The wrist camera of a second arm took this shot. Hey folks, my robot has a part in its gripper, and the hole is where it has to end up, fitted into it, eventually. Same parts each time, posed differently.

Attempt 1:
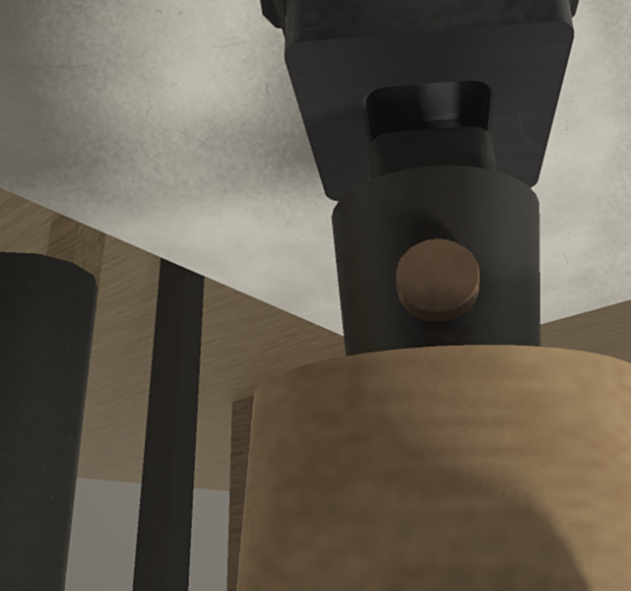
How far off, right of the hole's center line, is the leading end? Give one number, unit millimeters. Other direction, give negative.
0.0
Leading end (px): [431, 167]
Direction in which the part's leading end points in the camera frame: [-0.01, -0.89, 0.46]

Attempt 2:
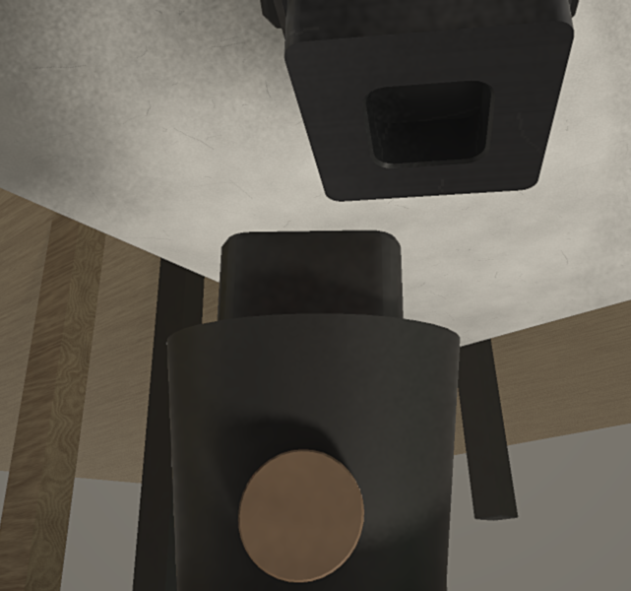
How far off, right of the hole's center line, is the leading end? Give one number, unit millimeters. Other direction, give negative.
-9.4
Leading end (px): [316, 261]
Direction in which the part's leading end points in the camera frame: [-0.02, -0.95, 0.30]

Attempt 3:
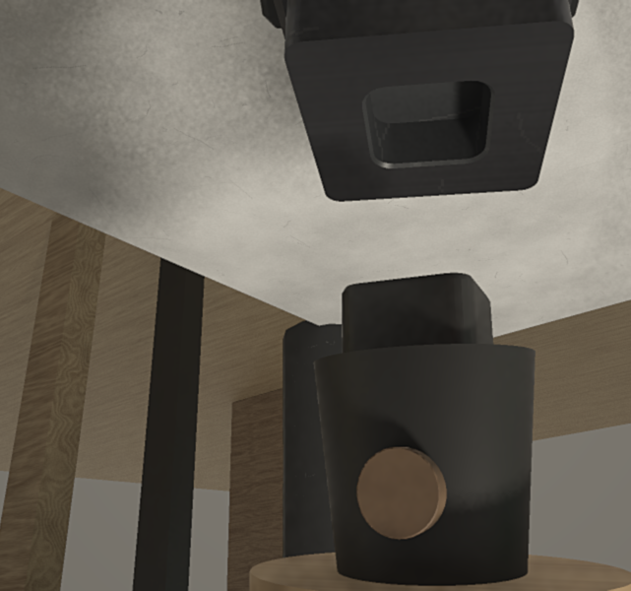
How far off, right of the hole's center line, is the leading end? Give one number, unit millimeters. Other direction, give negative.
-1.8
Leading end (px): [418, 292]
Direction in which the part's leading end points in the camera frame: [-0.03, -0.97, 0.24]
